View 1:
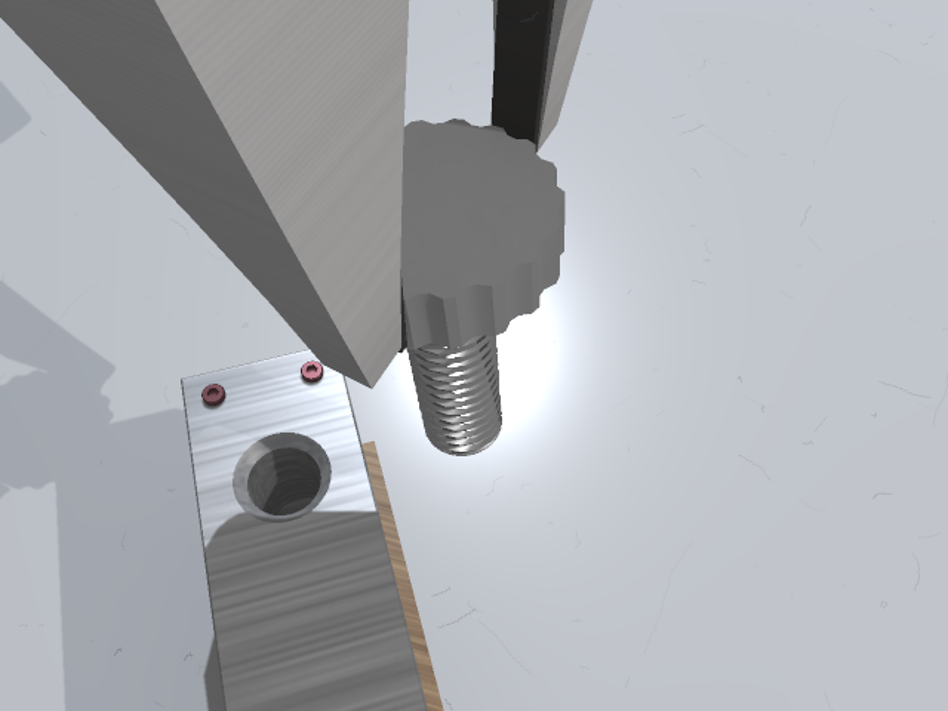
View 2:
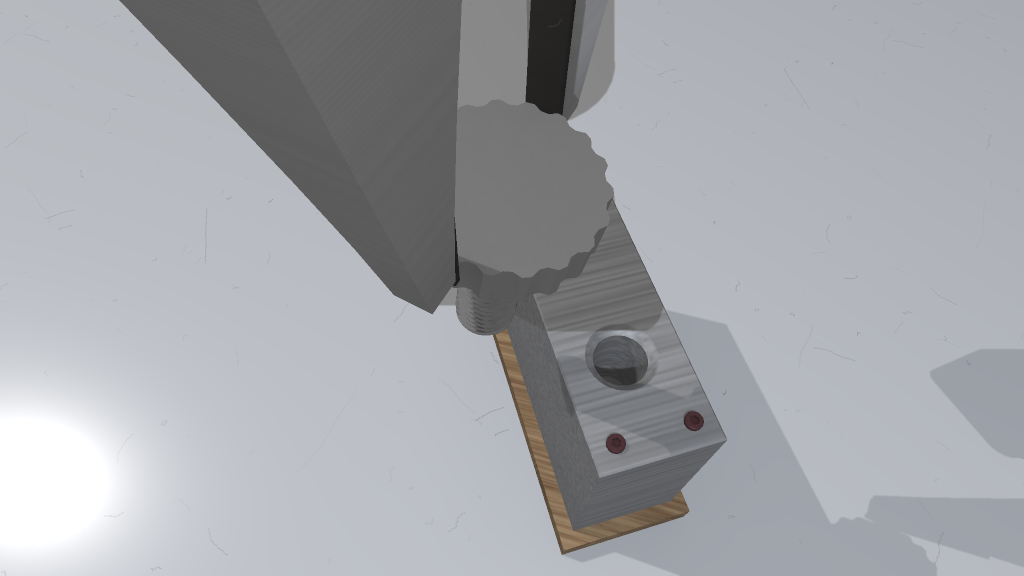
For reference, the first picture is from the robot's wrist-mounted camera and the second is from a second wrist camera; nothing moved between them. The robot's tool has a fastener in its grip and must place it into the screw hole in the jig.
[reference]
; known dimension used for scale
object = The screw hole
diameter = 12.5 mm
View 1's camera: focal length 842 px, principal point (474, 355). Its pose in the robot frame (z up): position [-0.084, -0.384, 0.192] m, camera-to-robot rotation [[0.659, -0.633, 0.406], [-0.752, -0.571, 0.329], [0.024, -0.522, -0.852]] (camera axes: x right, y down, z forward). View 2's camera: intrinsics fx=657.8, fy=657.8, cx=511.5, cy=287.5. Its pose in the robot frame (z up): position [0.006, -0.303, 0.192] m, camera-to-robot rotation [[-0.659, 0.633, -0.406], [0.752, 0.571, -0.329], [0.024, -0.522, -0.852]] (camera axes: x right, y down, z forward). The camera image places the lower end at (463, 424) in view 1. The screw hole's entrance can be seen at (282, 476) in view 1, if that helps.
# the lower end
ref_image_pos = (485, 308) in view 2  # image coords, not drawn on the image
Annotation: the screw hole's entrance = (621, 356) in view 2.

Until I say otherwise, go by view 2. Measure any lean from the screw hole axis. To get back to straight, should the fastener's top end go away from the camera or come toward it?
Away
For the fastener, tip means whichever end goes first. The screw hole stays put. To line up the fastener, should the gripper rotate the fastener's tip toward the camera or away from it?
Rotate the tip 5° toward the camera.
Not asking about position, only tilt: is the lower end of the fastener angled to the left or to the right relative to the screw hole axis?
Left
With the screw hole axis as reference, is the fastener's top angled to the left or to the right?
Right
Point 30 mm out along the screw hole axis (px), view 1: (245, 389)
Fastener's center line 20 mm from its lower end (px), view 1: (451, 339)
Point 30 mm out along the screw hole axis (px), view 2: (648, 285)
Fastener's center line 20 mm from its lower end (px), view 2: (494, 262)
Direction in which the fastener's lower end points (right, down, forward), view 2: [-0.12, 0.42, 0.90]
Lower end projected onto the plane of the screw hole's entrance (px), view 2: (486, 354)
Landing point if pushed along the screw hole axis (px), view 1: (461, 478)
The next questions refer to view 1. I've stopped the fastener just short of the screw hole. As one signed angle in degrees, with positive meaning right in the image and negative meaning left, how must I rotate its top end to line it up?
4°
